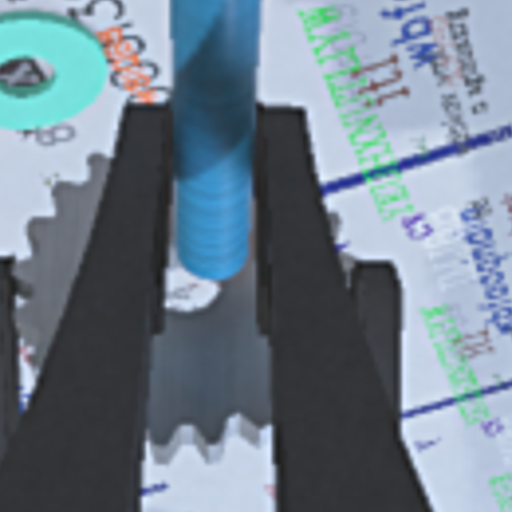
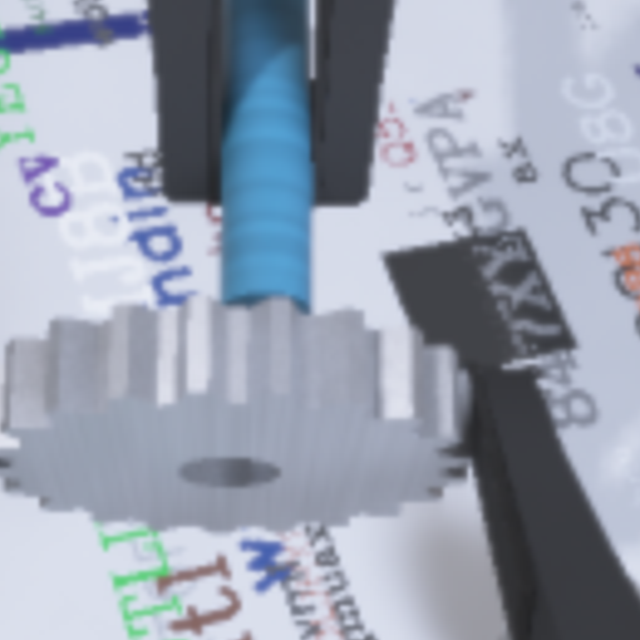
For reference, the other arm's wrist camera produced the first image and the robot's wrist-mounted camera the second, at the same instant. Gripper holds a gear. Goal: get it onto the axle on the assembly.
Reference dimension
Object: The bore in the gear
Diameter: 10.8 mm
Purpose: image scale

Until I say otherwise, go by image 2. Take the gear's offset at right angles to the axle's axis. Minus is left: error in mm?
-3.9 mm

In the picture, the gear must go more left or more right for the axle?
More right

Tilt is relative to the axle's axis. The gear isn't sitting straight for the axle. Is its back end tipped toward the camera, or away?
Away

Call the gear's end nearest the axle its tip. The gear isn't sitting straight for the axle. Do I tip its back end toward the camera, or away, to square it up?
Toward

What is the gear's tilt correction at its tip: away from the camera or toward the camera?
The tip needs 5° away from the camera.
